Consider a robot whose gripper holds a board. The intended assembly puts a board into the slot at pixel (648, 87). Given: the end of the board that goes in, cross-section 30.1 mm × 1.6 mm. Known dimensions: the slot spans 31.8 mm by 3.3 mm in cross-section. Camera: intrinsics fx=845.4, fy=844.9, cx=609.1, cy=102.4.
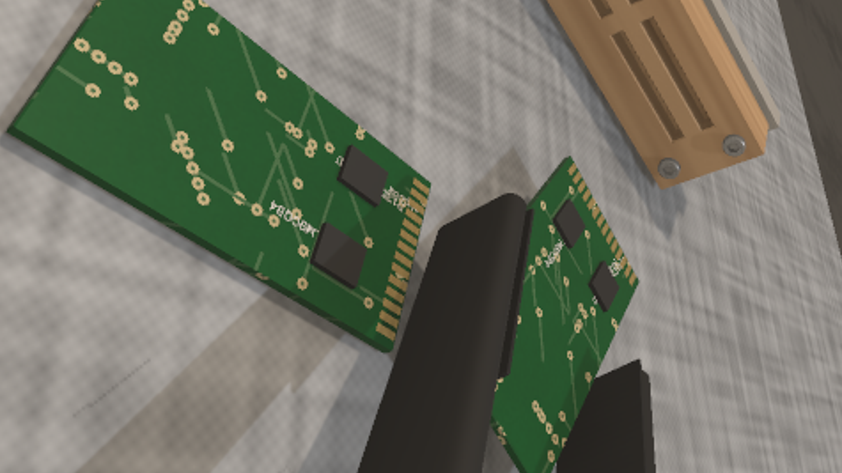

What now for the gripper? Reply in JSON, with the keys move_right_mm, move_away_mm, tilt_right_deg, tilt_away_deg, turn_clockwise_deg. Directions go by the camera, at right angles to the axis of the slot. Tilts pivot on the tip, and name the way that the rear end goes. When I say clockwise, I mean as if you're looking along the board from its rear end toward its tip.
{"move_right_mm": -2.0, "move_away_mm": -5.2, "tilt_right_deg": 5, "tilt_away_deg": 5, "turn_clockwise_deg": 0}
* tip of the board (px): (602, 220)
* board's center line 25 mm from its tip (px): (560, 289)
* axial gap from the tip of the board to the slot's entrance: 48 mm
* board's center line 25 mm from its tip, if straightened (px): (568, 304)
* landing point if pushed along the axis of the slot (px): (648, 107)
